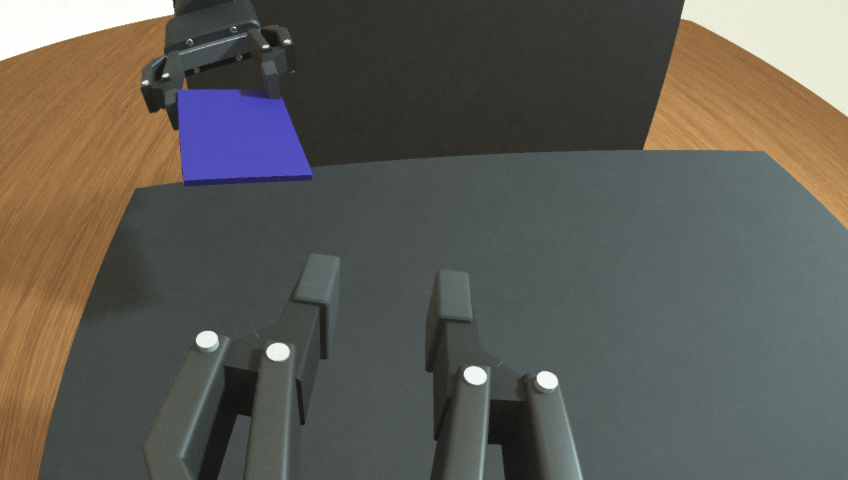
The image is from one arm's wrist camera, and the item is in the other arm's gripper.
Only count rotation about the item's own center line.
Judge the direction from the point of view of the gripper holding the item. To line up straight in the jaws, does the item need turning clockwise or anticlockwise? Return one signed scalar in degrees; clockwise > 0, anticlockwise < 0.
+19
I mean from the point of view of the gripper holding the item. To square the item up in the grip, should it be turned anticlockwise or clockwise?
Clockwise
